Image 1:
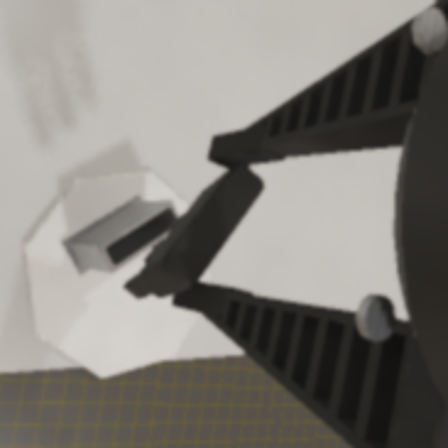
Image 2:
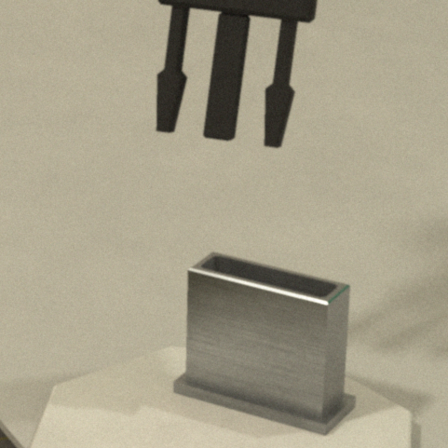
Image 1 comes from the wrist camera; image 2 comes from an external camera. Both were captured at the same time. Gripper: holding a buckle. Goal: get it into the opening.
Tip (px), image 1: (155, 260)
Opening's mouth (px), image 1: (143, 235)
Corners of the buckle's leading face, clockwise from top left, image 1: (172, 222), (188, 235), (138, 301), (121, 287)
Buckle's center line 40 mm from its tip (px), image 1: (203, 229)
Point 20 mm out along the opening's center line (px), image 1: (171, 236)
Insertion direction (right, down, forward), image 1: [-0.54, 0.01, 0.84]
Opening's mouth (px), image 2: (268, 276)
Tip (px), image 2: (218, 139)
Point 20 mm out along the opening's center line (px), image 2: (271, 188)
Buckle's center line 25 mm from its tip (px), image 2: (234, 18)
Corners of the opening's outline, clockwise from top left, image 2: (198, 267), (215, 254), (339, 285), (324, 298)
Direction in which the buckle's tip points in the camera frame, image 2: [-0.12, 0.98, 0.14]
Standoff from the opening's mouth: 29 mm
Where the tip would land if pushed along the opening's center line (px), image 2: (215, 264)
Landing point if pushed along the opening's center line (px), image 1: (115, 255)

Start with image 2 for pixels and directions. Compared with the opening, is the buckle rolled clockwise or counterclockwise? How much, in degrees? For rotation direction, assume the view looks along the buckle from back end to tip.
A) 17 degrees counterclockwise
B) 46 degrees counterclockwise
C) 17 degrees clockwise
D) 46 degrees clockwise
A

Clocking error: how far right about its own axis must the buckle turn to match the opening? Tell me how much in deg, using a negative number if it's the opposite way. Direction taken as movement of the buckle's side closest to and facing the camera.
-17

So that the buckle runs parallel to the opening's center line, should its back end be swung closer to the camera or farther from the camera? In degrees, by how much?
Closer, 17 degrees

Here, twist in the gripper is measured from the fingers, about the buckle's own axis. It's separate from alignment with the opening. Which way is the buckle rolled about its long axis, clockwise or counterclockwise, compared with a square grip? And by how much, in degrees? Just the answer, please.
Clockwise, 25 degrees

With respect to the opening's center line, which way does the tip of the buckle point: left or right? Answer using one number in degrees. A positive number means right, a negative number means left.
-6

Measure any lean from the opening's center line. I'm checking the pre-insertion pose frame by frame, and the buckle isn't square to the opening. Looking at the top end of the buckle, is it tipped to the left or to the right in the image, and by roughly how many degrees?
To the right, about 6°

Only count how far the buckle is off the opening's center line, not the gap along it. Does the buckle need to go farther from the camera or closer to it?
Closer to the camera, by 5 mm.

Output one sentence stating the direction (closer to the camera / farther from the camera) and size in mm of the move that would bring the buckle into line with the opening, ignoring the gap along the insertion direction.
Move it 5 mm closer to the camera.

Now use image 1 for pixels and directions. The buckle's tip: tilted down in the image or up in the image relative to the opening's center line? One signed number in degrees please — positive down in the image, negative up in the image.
13
